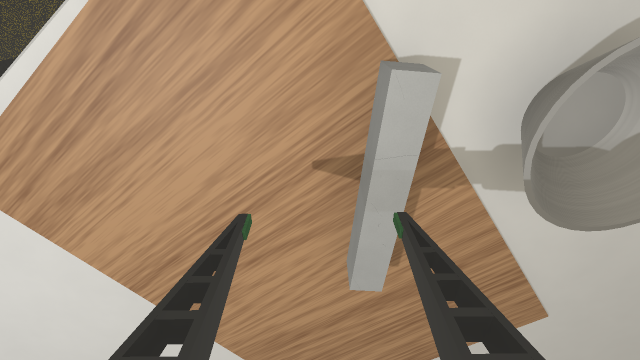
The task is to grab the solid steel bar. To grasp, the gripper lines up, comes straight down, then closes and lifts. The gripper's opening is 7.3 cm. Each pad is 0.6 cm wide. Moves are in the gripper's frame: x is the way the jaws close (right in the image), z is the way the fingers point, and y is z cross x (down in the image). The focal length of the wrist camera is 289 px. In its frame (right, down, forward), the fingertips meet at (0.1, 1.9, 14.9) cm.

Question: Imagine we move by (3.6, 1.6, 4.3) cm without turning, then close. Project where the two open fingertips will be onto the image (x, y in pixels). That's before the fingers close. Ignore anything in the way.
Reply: (321, 196) and (430, 194)

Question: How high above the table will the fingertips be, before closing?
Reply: 1.9 cm

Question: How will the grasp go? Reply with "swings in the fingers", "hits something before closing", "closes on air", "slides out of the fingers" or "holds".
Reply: holds

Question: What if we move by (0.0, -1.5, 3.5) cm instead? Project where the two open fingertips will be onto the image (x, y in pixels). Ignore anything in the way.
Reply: (260, 161) and (383, 159)

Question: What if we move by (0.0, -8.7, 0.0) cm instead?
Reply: (219, 26) and (420, 23)

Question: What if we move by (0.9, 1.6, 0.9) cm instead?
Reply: (274, 230) and (402, 228)
